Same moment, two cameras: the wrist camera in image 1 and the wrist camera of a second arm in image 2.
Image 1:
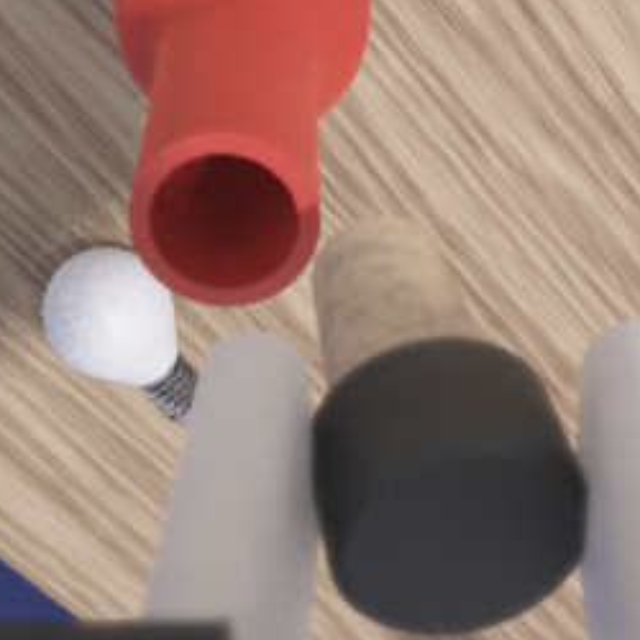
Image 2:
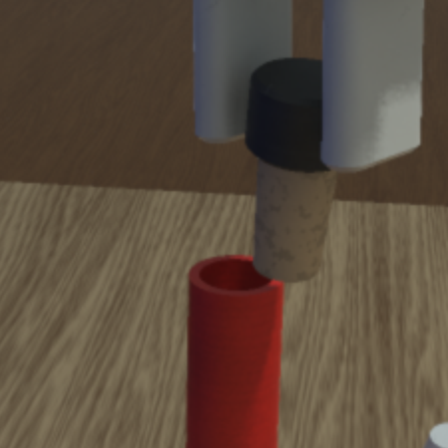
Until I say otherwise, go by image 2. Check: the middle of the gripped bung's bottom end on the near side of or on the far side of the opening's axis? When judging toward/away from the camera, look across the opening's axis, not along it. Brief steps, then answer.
Image 2: tip at (286, 264), opening at (236, 274)
Image 1: tip at (376, 275), opening at (224, 223)
Let g be the gap along the axis, d the offset away from image 2's camera, and s the offset to the right in image 2
s ≈ 9.4 mm
In image 2 it looks 2.0 mm out along the axis: 0.91 g + 0.42 d - 0.01 s = 2.0
In image 1 it looks 3.3 mm out along the axis: 0.46 g - 0.56 d - 0.68 s = 3.3
Solving: g = 7.5 mm, d = -11.2 mm
So: near side
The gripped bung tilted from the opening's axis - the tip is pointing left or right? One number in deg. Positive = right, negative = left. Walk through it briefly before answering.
Tip at (286, 264)
30 mm back along its center line: (303, 118)
If it were straight, that would be at (292, 110)
The difference has a component of 10.5 px right
At about 5.67 px/mm, that's 10.5 / 5.67 = 1.9 mm
Its tail end leans asin(1.9 / 30) = 4° that way, so its tip points left
So: -4
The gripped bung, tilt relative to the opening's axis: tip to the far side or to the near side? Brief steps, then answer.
Tip at (286, 264)
30 mm back along its center line: (303, 118)
If it were straight, that would be at (292, 110)
The difference has a component of 6.1 px to the near side
At about 1.74 px/mm, that's 6.1 / 1.74 = 3.5 mm
Its tail end leans asin(3.5 / 30) = 7° that way, so its tip points to the far side
So: far side
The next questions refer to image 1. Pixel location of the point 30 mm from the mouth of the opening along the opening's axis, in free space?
(208, 399)
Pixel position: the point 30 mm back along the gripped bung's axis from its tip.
(442, 482)
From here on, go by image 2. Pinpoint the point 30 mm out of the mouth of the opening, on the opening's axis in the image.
(240, 128)
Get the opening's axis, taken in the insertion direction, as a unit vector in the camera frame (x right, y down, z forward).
[-0.04, 0.95, 0.32]
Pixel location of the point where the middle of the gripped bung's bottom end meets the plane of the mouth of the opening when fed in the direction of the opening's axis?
(284, 301)
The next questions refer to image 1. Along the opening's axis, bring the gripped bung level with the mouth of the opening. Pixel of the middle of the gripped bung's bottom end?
(373, 236)
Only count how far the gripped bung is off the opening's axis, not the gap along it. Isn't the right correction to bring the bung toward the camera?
Yes
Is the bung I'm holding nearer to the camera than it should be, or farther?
It's farther than it should be.
